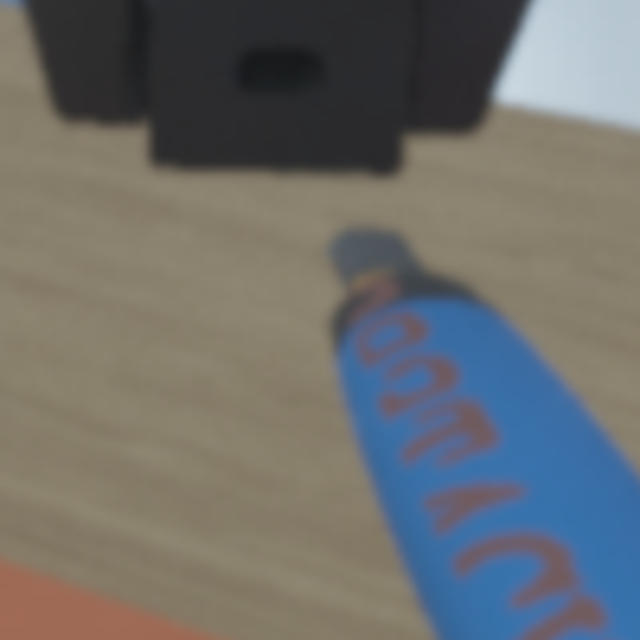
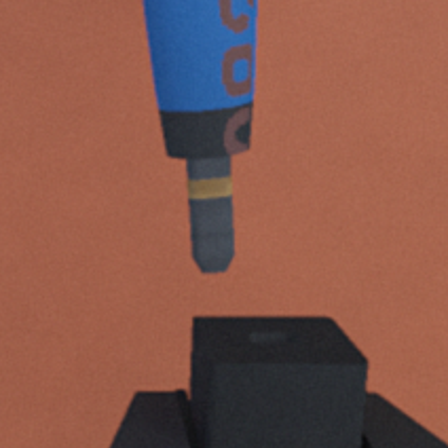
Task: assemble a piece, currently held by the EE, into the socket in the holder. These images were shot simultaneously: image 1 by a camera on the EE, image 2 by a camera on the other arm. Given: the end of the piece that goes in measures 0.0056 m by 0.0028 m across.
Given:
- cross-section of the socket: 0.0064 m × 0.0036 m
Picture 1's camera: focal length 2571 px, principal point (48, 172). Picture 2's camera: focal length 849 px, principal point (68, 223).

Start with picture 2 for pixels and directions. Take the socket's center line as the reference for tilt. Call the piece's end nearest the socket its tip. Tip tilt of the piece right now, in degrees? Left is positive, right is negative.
-5.0°

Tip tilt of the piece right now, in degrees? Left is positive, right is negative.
-5.0°

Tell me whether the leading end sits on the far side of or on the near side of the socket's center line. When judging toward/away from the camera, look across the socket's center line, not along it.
far side

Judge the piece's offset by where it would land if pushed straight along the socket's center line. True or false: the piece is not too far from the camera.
False

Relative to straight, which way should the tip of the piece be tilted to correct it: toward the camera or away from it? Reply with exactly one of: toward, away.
toward

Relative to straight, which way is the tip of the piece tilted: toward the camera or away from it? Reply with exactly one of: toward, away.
away

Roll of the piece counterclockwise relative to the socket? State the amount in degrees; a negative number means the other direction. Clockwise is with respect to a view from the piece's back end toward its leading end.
0.0
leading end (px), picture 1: (361, 239)
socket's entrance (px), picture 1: (280, 72)
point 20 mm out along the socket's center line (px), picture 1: (295, 187)
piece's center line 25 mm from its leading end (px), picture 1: (442, 379)
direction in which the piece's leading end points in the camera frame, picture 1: [-0.07, -0.31, 0.95]
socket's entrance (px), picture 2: (274, 338)
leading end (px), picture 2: (214, 270)
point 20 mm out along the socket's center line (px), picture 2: (285, 174)
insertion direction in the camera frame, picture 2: [0.00, 0.97, 0.25]
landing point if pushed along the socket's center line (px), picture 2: (212, 309)
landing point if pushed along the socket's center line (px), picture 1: (356, 208)

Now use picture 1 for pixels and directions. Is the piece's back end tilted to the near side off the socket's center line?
yes

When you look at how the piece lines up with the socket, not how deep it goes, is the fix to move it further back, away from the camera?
No

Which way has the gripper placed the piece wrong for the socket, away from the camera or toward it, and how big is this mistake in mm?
Away from the camera, 11 mm.
